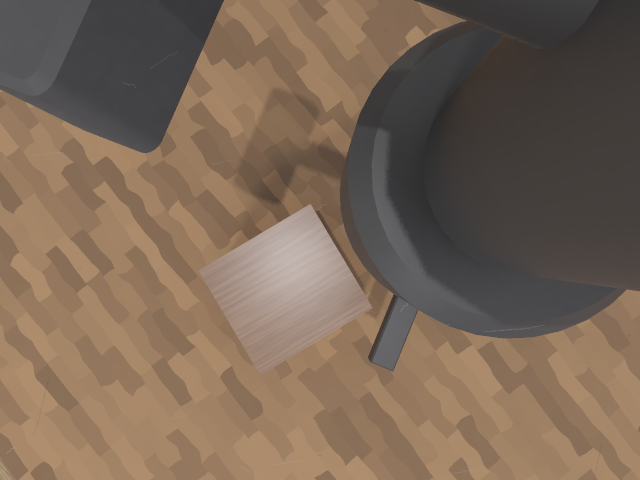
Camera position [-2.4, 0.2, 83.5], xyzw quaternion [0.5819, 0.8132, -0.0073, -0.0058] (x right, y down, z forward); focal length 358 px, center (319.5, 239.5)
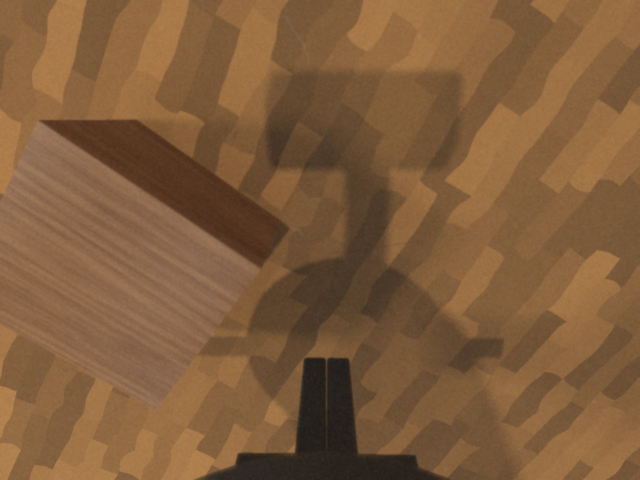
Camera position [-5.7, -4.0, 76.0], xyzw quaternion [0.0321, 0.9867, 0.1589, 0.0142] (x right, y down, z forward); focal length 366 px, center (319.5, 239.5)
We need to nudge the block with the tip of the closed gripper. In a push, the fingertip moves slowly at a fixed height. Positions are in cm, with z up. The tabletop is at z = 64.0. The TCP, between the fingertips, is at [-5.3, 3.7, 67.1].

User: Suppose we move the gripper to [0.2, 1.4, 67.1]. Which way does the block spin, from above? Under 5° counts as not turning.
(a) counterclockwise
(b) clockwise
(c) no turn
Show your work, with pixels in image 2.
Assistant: The push goes from [326, 390] to [129, 332].
In image 2, it goes mostly left.
The center of mass is at [145, 253]. Projected to the push's height, it's at [127, 267].
The push's line passes below the center of mass.
Pushing left, below the center of mass, turns it clockwise.
Answer: b

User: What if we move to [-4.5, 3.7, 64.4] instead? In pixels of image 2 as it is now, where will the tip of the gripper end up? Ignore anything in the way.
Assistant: [305, 340]

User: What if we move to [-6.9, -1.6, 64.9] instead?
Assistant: [369, 197]
